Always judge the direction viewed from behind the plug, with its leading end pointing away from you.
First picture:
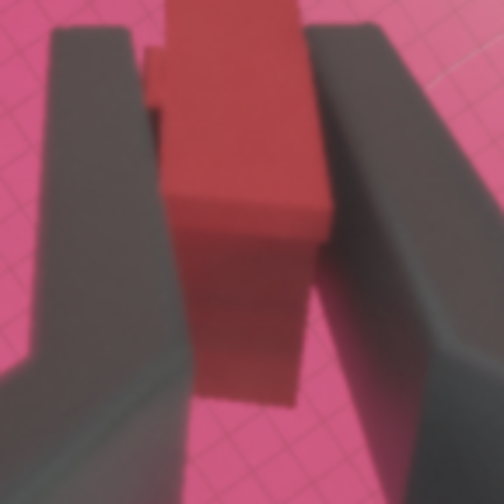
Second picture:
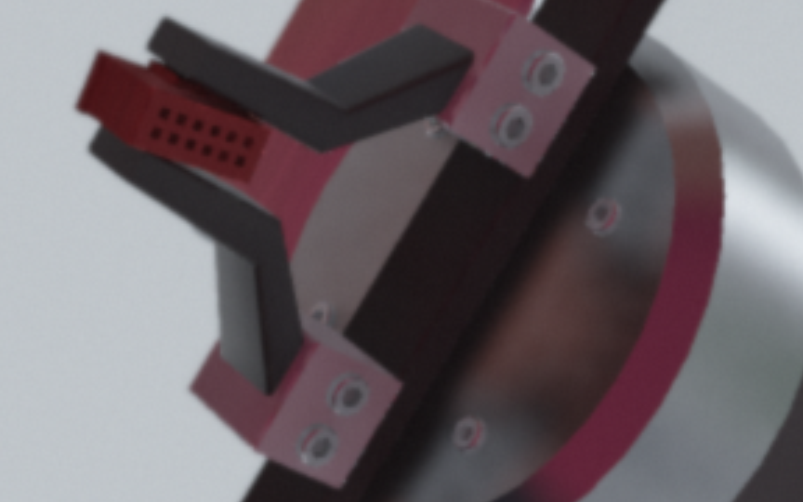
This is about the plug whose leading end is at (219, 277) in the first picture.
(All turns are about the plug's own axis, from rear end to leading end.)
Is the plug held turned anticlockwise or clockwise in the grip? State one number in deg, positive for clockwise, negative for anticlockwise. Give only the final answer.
8.7
